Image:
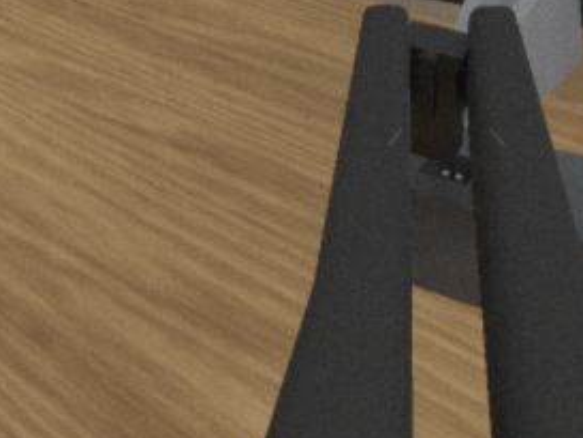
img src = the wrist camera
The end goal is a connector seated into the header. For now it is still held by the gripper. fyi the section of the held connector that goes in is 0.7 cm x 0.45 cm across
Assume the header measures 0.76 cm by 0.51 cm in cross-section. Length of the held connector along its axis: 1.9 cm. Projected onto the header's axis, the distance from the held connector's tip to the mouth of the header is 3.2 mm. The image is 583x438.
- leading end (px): [433, 148]
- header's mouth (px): [450, 166]
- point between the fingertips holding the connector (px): [437, 50]
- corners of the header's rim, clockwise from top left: [435, 148], [484, 161], [466, 184], [417, 171]
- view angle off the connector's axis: 46°
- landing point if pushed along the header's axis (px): [436, 167]

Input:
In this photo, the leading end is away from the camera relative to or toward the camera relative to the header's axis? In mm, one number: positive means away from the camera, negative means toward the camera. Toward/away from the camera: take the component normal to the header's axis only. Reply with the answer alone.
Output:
0

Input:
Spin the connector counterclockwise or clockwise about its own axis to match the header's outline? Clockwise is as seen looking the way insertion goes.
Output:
clockwise

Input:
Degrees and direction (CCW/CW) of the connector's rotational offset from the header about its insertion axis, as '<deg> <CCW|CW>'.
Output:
10 CCW

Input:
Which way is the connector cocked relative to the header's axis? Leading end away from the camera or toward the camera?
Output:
away

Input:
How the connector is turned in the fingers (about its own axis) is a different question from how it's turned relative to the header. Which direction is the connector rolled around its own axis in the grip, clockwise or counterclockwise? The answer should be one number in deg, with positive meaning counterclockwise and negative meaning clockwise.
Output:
-21

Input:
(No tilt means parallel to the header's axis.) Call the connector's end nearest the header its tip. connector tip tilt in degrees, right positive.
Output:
-9

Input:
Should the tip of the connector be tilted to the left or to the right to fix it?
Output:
The tip should be tilted to the right.
